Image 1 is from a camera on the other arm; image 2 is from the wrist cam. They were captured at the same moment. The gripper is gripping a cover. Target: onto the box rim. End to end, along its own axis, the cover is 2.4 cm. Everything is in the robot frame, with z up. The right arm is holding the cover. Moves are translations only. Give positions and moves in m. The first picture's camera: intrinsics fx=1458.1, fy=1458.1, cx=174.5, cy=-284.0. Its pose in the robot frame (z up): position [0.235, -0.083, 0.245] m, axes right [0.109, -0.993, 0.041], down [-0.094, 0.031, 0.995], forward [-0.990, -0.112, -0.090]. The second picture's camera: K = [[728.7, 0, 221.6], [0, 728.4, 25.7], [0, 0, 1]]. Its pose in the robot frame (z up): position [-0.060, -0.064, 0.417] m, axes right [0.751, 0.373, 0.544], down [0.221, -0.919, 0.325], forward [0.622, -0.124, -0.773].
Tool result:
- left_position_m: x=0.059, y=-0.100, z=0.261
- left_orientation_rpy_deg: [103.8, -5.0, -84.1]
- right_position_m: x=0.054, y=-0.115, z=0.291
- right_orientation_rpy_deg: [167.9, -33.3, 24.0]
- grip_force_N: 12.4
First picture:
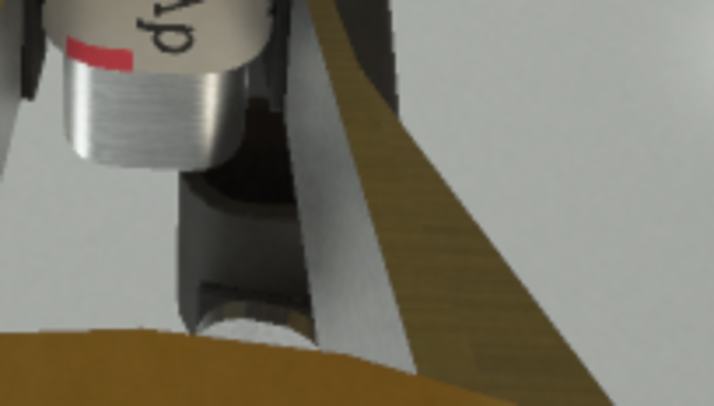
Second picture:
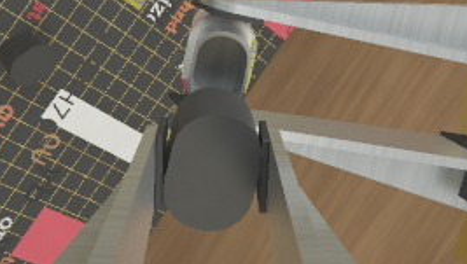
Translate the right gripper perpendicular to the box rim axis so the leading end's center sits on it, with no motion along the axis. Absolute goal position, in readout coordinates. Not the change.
x=0.051, y=-0.099, z=0.289
